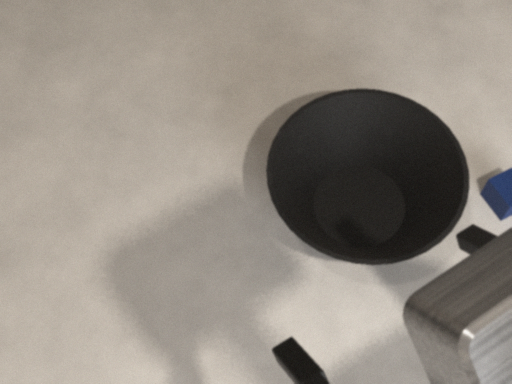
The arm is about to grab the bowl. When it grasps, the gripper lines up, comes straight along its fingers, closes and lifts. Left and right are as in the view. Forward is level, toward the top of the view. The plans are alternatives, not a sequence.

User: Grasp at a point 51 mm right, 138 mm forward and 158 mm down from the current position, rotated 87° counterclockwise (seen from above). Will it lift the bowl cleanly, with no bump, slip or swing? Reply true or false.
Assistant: false

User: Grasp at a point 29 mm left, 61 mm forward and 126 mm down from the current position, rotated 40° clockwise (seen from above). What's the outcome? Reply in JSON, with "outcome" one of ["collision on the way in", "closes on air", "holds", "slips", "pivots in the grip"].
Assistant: {"outcome": "closes on air"}
